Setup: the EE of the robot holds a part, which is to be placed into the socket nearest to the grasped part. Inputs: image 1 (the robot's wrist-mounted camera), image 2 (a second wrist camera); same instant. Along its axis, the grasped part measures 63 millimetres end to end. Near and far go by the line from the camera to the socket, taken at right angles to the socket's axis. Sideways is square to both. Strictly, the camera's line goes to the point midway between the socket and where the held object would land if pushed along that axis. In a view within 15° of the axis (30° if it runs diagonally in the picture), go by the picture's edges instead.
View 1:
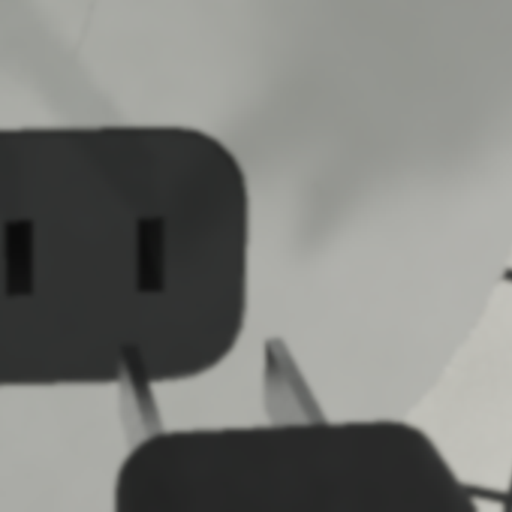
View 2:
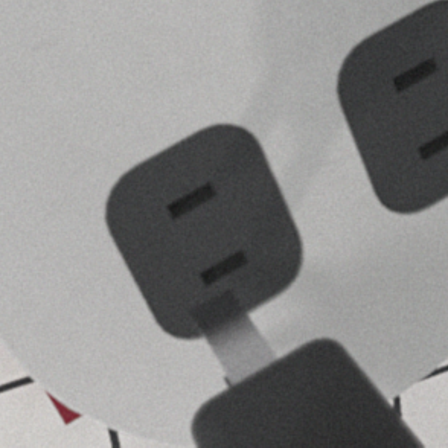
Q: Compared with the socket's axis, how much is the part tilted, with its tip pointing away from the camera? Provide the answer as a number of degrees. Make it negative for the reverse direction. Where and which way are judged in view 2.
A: -1

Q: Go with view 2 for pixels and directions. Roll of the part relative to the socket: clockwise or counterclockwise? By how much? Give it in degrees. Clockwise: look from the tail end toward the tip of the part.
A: 0 deg

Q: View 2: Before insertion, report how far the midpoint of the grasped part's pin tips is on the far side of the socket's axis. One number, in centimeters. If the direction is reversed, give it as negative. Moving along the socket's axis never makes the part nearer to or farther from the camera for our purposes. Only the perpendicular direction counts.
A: +0.79

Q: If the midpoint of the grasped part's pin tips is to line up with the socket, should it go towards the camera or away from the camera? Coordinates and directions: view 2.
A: Towards

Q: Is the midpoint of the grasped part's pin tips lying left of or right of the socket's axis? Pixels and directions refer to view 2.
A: Left

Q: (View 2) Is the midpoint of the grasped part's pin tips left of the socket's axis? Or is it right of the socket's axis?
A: Left

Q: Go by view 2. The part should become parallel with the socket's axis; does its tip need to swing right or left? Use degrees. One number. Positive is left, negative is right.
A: +1
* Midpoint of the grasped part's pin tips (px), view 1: (199, 373)
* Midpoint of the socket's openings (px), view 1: (84, 256)
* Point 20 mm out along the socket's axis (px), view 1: (115, 388)
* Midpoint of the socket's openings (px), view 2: (208, 234)
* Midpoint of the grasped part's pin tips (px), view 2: (227, 336)
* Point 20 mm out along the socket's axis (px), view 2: (264, 305)
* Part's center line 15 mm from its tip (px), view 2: (271, 406)
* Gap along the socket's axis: 1.05 cm
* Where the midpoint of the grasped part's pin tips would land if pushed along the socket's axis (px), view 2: (200, 297)
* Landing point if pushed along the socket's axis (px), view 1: (174, 305)
